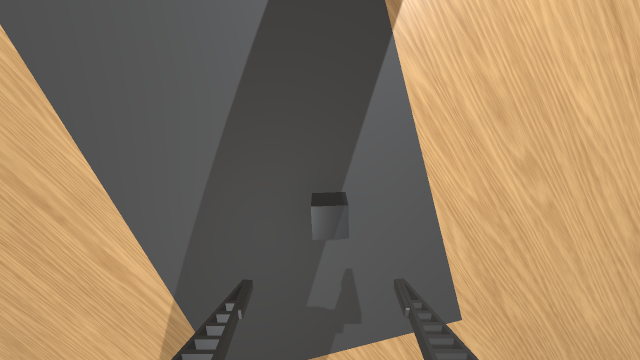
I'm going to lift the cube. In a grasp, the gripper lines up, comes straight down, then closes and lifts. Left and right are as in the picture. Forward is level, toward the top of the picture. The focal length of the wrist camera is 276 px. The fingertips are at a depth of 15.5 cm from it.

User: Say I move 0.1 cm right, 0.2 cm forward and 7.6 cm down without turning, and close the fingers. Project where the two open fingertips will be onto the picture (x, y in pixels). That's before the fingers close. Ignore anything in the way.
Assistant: [276, 220] and [372, 219]

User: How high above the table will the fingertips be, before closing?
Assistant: 2.5 cm

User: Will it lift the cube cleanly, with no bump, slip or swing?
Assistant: Yes.
